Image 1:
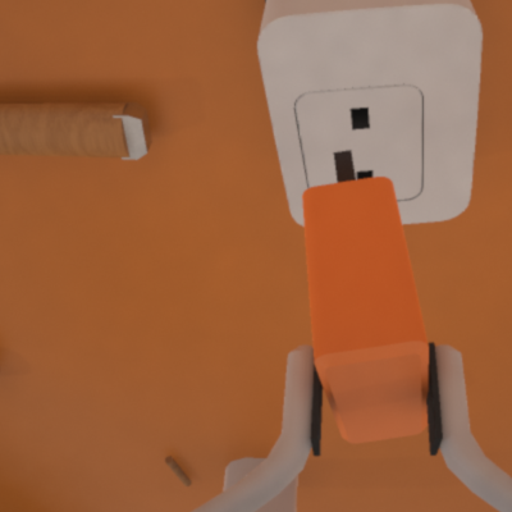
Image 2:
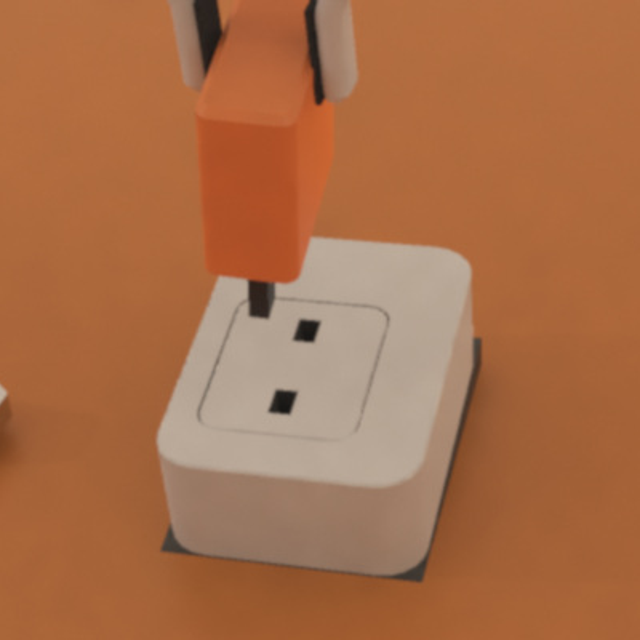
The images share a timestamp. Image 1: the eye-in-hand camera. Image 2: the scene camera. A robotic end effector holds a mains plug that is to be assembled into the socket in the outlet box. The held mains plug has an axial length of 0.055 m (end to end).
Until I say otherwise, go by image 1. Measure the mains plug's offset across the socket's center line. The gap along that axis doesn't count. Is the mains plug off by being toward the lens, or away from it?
Toward the lens, 5 mm.
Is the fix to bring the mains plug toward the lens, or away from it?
Away from the lens, 5 mm.
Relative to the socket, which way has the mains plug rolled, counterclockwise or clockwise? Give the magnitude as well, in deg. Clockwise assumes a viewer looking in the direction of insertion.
counterclockwise, 2 deg
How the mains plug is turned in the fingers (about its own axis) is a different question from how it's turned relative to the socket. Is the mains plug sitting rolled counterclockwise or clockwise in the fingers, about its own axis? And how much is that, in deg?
counterclockwise, 6 deg
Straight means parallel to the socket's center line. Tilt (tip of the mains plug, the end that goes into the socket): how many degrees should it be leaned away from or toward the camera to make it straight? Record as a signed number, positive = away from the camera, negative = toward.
2°
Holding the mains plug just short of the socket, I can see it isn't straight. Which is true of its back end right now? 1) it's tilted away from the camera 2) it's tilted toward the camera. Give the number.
1
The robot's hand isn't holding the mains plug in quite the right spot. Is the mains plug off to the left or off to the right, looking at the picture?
It's off to the left.
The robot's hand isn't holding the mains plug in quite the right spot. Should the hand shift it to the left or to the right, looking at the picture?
It should shift it to the right.
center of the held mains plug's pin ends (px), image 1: (349, 192)
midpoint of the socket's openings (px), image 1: (362, 150)
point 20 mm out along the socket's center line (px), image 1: (366, 203)
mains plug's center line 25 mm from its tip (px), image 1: (361, 276)
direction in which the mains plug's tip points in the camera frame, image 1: [-0.10, -0.67, 0.74]
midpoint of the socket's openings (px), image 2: (295, 365)
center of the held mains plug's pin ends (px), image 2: (273, 271)
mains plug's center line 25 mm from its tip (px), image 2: (270, 174)
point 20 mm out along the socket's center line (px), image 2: (287, 291)
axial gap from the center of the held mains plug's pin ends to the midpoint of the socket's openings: 21 mm
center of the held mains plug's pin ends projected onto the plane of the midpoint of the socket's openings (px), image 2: (281, 348)
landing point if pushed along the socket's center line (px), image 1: (347, 138)
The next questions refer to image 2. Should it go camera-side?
Yes.
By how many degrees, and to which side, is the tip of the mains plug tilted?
4° to the left
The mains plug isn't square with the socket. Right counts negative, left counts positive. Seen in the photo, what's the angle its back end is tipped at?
-4°
